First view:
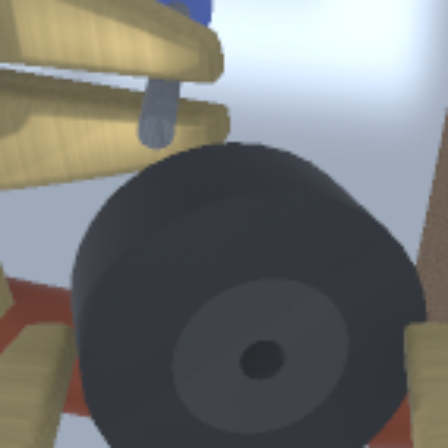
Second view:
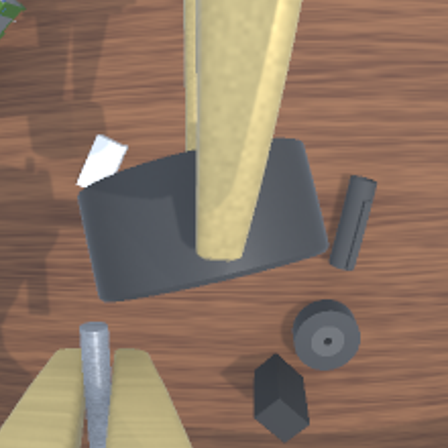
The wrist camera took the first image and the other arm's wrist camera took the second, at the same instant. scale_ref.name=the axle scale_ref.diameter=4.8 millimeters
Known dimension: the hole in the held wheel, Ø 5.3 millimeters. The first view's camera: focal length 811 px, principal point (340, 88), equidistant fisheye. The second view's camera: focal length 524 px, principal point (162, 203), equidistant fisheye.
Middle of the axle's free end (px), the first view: (155, 133)
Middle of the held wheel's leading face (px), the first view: (224, 288)
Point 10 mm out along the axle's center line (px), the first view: (148, 176)
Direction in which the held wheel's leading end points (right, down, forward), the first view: [-0.35, -0.22, 0.91]
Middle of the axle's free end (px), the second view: (93, 326)
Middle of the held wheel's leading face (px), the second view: (215, 276)
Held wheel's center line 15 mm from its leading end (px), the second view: (195, 192)
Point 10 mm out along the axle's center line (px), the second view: (90, 268)
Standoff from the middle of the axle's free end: 6.4 mm
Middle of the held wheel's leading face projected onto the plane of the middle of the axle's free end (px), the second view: (215, 311)
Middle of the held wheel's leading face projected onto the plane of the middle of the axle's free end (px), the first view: (224, 258)
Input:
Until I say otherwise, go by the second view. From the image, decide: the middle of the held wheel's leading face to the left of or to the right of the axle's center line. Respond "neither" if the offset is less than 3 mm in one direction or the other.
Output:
Right
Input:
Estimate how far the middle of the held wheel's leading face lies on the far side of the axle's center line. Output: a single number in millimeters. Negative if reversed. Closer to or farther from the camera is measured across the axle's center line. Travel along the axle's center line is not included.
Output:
5.9
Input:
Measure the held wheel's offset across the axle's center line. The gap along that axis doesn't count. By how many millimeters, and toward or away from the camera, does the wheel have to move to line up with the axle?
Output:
5.9 mm toward the camera.
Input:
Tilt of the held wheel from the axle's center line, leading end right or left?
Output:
Right
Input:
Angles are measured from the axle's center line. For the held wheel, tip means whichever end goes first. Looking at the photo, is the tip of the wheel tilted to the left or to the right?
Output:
To the right.
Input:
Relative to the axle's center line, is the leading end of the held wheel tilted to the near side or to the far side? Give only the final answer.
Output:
Near side
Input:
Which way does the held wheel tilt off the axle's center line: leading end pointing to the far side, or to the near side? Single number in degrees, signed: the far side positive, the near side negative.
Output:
-15
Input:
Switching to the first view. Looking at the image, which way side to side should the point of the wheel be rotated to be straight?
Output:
Right
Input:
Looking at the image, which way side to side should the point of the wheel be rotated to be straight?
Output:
Right
